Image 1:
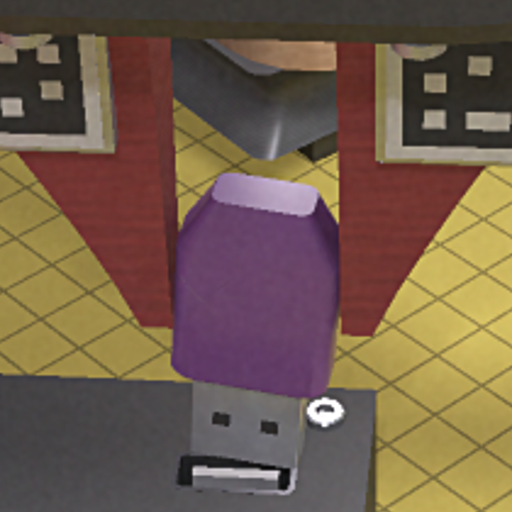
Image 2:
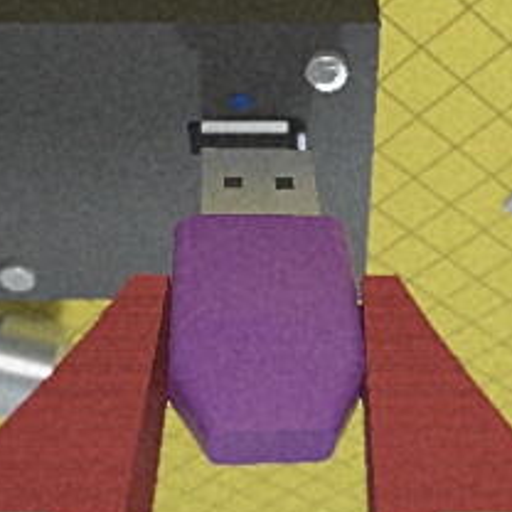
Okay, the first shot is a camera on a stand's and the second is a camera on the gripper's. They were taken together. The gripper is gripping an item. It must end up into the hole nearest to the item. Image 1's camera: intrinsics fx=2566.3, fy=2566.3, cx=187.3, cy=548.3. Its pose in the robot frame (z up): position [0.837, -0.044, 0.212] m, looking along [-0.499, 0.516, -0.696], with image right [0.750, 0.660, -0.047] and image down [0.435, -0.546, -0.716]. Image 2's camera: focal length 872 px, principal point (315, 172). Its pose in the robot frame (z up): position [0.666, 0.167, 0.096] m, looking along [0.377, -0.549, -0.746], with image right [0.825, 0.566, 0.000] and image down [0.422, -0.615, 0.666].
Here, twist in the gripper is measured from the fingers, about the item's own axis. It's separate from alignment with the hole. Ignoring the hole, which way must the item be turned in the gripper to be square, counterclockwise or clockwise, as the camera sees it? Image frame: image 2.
It must be turned counterclockwise in the gripper.
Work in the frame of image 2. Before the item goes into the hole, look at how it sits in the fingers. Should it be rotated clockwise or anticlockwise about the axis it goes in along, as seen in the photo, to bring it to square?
It should be rotated anticlockwise.
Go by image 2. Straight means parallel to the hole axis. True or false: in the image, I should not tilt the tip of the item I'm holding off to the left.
True
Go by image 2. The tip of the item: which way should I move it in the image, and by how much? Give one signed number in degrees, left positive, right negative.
-5°
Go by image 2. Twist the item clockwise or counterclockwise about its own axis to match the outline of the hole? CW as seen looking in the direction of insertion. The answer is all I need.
Counterclockwise
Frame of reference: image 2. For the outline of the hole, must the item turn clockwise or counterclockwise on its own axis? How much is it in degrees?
Counterclockwise, 6°
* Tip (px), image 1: (246, 448)
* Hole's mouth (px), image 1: (234, 473)
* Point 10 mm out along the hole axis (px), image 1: (231, 404)
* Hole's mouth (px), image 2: (244, 138)
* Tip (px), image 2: (255, 163)
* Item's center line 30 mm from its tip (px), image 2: (268, 397)
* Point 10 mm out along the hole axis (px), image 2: (238, 198)
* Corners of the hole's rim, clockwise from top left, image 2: (186, 120), (299, 120), (299, 155), (190, 155)
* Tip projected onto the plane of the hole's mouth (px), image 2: (257, 139)
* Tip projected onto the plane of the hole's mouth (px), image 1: (247, 475)
